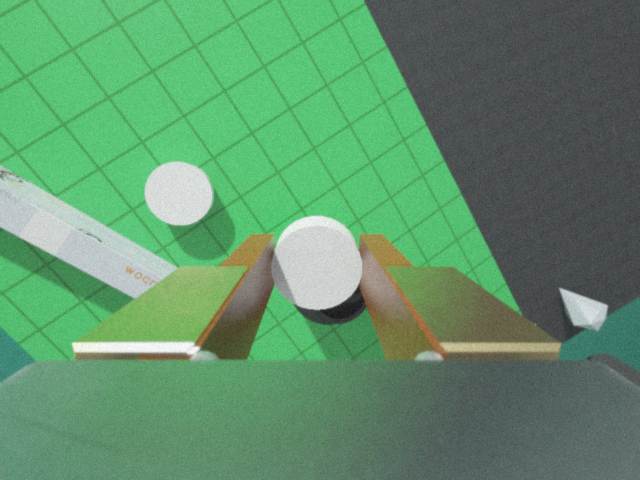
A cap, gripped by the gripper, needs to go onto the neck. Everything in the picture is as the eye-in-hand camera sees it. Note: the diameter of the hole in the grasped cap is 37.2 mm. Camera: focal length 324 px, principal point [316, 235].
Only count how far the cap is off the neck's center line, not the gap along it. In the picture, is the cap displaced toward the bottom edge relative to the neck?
No

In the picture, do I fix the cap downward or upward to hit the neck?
Fix it downward in the picture.

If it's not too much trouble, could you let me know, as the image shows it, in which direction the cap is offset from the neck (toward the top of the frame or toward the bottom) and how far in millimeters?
Toward the top of the frame, 25.7 mm

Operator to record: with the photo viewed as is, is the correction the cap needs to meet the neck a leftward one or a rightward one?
Rightward

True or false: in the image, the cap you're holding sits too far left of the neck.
True

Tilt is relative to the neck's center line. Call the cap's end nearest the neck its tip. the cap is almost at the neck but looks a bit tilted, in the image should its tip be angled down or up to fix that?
its tip should be angled down.

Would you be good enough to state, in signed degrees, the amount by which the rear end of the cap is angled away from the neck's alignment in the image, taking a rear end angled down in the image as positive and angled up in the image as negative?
+9°

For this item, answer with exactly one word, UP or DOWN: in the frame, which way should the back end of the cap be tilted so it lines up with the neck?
UP

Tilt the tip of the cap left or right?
Left

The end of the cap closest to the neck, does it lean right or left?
It leans right.

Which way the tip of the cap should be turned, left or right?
It should be turned to the left.
